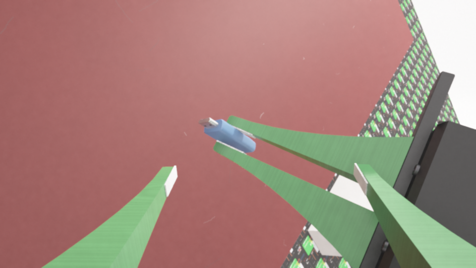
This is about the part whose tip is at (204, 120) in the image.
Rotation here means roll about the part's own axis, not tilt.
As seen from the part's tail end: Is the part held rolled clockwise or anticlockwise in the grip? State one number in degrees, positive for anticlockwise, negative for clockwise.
-22.8

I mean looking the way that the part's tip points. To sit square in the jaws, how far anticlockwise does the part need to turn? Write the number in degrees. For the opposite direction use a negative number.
22.8

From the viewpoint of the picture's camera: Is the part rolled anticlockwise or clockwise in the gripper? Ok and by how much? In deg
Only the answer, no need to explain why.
Anticlockwise, 22.8 degrees
